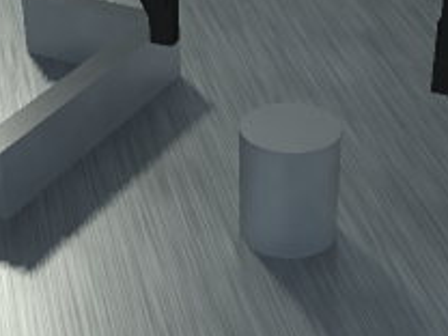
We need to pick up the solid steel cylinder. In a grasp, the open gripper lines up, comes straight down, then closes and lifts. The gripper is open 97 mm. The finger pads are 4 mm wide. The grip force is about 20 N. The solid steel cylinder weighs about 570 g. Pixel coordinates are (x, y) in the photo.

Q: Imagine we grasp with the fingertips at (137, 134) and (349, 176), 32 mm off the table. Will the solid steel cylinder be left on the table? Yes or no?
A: No
